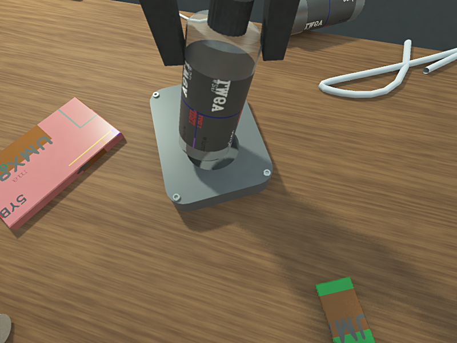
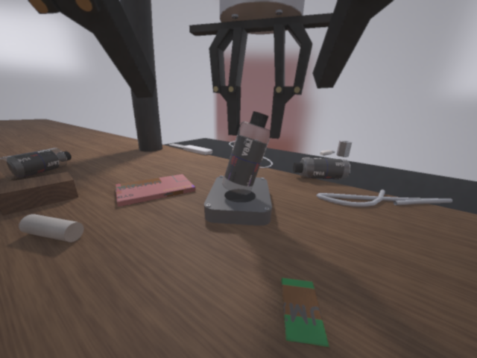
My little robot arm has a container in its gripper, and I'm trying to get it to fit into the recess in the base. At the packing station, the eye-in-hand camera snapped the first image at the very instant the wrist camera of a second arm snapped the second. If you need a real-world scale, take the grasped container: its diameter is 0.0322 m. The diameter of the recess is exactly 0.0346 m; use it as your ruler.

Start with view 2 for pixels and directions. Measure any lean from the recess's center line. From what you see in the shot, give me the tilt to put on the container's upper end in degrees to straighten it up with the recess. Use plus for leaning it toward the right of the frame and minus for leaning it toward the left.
-16°
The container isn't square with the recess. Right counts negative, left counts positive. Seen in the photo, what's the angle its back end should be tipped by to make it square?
16°
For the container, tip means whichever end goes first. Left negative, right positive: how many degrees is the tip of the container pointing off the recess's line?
-16°
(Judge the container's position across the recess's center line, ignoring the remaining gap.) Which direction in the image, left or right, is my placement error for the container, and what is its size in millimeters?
Left, 4.8 mm
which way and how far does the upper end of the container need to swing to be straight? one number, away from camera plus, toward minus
-6°
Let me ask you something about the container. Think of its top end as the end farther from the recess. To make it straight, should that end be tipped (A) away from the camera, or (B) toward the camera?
B
